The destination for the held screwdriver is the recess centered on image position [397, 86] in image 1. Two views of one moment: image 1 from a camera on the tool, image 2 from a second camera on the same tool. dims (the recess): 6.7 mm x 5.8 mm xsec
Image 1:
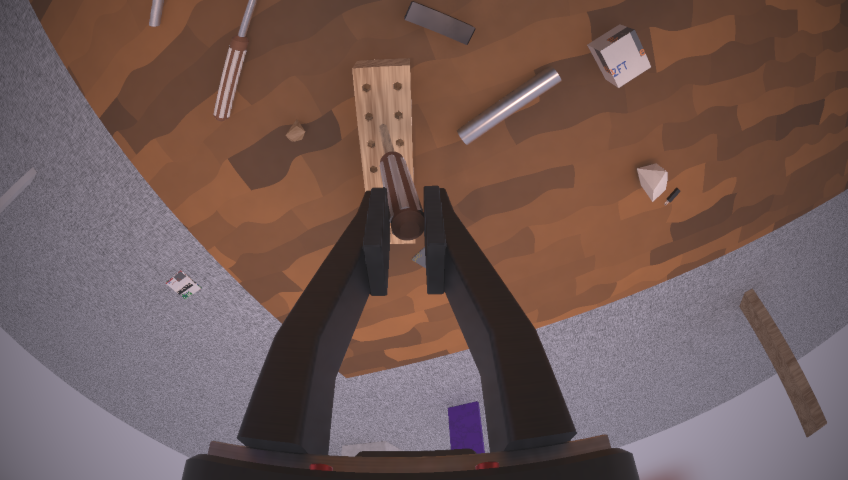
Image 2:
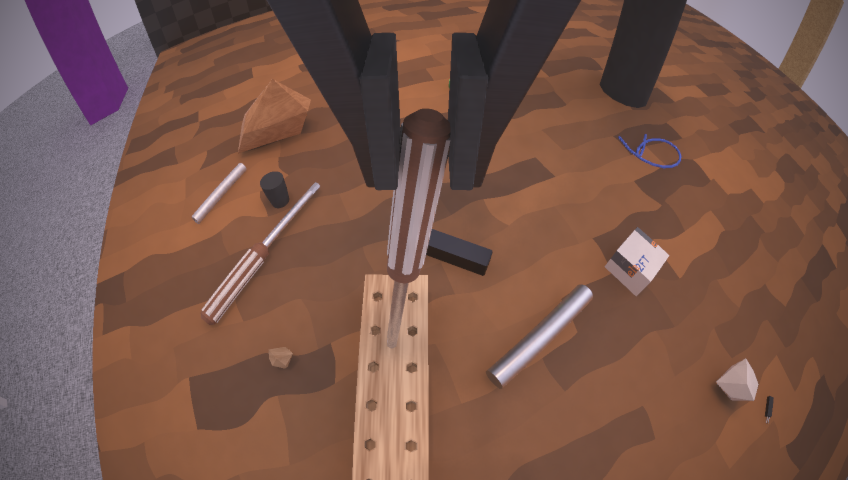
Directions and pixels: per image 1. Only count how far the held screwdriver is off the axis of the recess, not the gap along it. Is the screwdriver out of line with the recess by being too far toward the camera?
No
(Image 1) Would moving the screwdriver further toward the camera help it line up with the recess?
Yes
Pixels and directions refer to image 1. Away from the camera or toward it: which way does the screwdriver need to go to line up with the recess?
toward
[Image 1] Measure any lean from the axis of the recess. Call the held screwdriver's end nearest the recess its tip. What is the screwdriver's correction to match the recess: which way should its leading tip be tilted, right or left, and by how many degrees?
Right, 7 degrees
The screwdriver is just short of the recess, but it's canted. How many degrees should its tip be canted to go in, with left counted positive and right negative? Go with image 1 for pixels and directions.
-7°
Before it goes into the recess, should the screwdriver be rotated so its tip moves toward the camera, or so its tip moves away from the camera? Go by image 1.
It should be rotated so its tip moves toward the camera.
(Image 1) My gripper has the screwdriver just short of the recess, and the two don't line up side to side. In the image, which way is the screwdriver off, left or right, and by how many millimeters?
Left, 6 mm
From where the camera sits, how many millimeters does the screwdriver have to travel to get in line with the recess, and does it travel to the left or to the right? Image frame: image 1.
6 mm, to the right
